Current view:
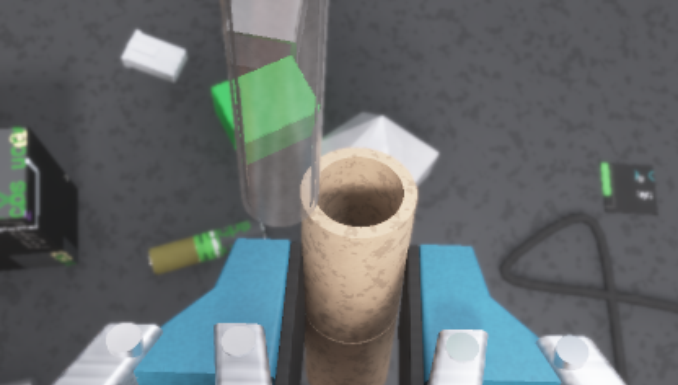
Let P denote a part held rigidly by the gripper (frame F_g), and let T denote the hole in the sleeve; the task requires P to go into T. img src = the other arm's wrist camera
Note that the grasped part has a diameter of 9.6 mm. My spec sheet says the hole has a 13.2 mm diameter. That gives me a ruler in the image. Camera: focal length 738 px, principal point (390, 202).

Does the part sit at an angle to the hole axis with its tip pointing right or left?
Left
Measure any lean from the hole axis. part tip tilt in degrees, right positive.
-2
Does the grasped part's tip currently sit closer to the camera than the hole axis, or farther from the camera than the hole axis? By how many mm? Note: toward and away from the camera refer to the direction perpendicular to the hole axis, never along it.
9.6 mm closer
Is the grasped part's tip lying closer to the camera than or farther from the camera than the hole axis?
Closer
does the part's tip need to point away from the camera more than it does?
no
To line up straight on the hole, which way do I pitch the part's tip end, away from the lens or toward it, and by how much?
Toward the lens, 5°
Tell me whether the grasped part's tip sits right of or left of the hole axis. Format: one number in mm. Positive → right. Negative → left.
-10.5
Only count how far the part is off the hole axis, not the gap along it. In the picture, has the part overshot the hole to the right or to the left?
It has overshot to the left.
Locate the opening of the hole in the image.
(359, 190)
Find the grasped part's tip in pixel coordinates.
(280, 194)
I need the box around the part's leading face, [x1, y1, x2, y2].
[241, 163, 318, 226]
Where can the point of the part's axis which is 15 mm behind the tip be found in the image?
(278, 116)
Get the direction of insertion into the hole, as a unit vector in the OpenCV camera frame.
[-0.08, 0.62, 0.78]
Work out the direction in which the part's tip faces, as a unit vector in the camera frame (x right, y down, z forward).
[-0.11, 0.55, 0.83]
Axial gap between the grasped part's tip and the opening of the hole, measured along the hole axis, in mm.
11.1 mm
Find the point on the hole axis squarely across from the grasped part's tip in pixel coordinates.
(362, 138)
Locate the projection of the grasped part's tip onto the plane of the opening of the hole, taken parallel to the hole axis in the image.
(283, 244)
